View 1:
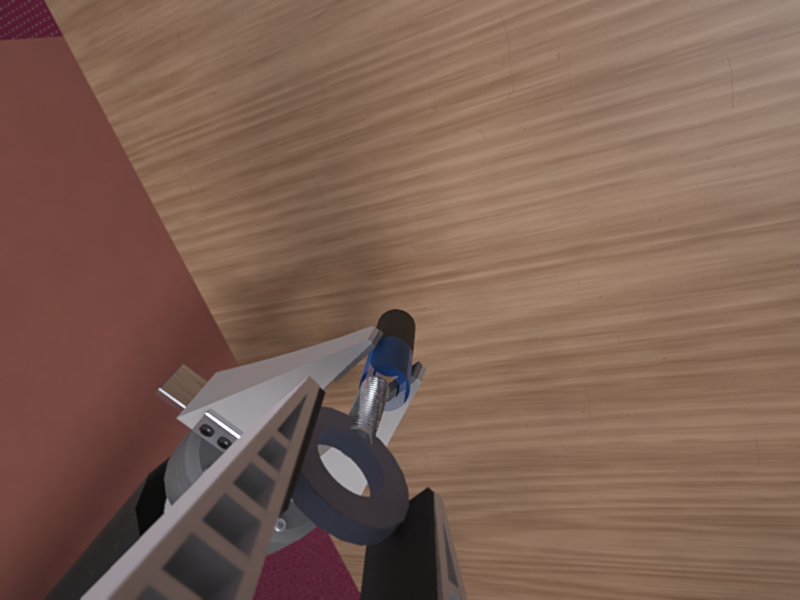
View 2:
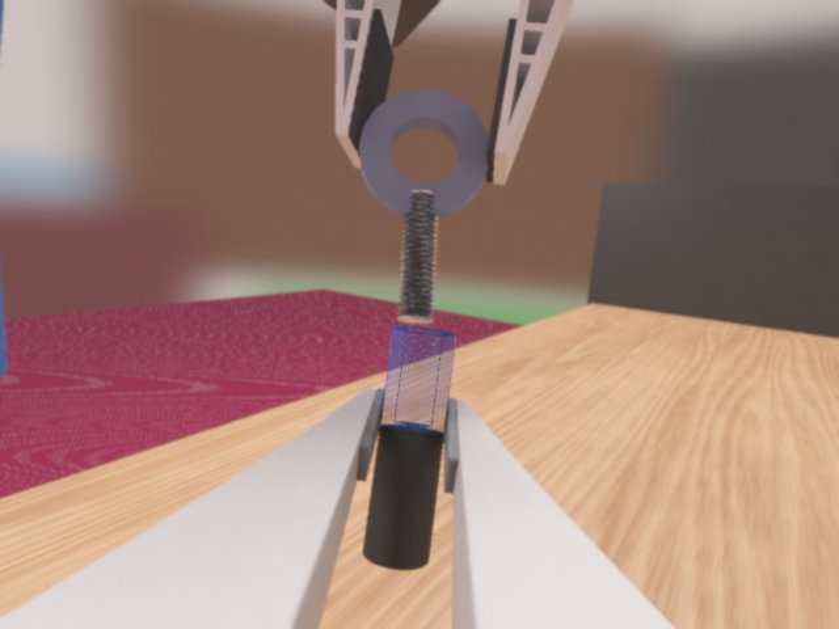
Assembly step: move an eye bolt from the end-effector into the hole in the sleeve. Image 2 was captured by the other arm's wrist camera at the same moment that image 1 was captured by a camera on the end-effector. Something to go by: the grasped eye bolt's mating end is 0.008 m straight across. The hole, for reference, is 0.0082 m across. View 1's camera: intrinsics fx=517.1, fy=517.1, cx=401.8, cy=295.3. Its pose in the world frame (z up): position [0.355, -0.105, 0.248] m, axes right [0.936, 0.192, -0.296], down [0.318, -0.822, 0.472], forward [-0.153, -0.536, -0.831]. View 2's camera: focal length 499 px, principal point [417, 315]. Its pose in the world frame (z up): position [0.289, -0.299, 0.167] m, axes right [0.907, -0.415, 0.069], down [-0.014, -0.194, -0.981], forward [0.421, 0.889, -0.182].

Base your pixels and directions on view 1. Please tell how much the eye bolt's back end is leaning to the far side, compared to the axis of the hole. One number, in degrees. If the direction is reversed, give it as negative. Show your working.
If it were straight, the eye bolt would be seen about 28° from end-on
It's seen about 26° from end-on
Its back end leans 28 - 26 = 2° to the near side, so its tip points to the far side
Answer: -2
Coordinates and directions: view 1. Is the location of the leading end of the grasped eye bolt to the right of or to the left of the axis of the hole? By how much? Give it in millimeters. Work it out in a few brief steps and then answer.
Tip at [375, 389], hole at [384, 388]
Gap along the axis ≈ 2.0 mm
Pushed straight in, it lands at [376, 385]
Its miss has a component of 8.7 px left
Scale that way ≈ 3.65 px/mm
Offset = 8.7 / 3.65 = 2.4 mm
Answer: 2.4 mm left
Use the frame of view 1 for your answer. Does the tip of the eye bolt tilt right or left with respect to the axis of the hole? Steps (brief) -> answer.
Tip at [375, 389]
50 mm back along its center line: [330, 505]
If it were straight, that would be at [345, 521]
The difference has a component of 17.4 px left
At about 5.63 px/mm, that's 17.4 / 5.63 = 3.1 mm
Its back end leans asin(3.1 / 50) = 4° that way, so its tip points right
Answer: Right
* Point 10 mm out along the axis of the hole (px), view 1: [380, 407]
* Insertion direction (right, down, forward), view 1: [0.06, -0.30, 0.95]
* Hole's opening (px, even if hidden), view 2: [424, 331]
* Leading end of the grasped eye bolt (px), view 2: [415, 321]
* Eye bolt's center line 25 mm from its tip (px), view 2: [421, 211]
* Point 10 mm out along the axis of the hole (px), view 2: [430, 287]
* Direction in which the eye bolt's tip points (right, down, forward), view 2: [-0.05, 0.99, -0.14]
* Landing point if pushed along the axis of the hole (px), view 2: [414, 329]
